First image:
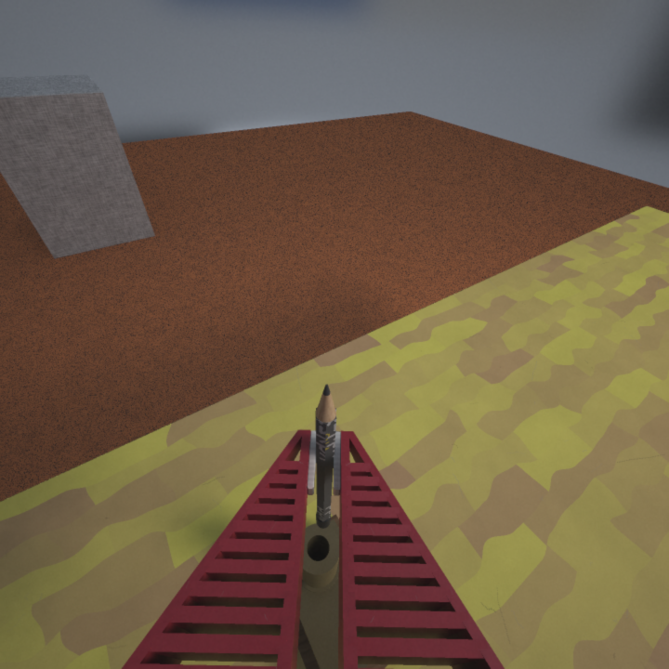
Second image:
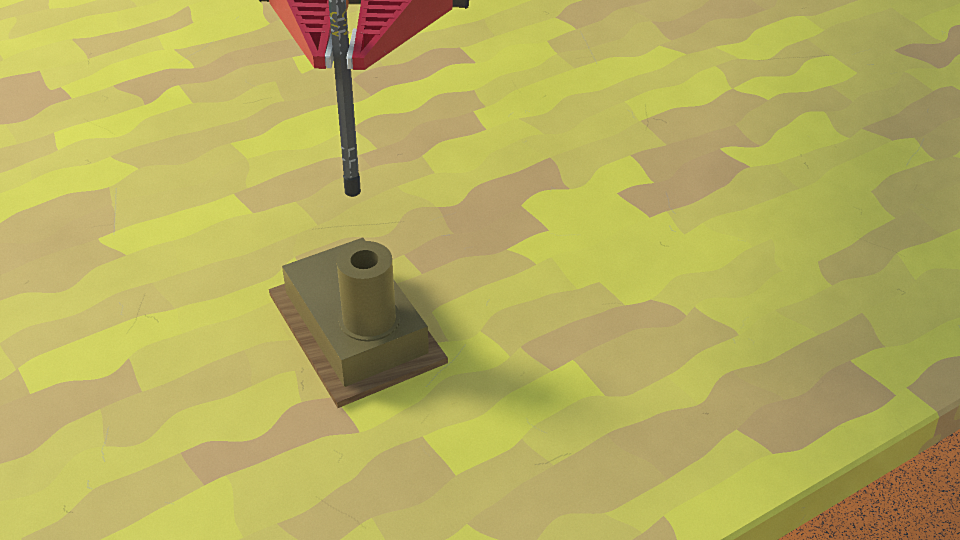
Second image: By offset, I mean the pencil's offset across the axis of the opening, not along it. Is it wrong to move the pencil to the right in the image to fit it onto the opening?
No
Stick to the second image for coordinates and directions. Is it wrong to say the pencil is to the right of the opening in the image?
Yes
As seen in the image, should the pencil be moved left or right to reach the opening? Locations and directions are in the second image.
Right
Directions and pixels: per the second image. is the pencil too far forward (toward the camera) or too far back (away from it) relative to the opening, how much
too far forward, 1.3 mm
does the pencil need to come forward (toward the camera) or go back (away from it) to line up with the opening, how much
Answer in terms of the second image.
back, 1.3 mm
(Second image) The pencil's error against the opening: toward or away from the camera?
Toward
